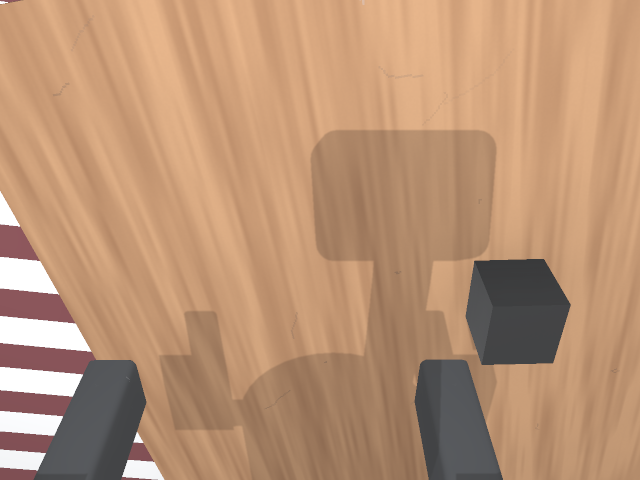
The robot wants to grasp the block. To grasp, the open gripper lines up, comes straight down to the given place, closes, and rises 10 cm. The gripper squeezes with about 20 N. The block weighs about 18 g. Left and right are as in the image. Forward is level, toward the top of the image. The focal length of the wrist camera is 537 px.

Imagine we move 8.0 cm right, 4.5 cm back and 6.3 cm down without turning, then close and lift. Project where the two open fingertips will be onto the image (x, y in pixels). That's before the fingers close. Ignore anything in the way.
(411, 334) and (584, 334)

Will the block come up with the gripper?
Yes.
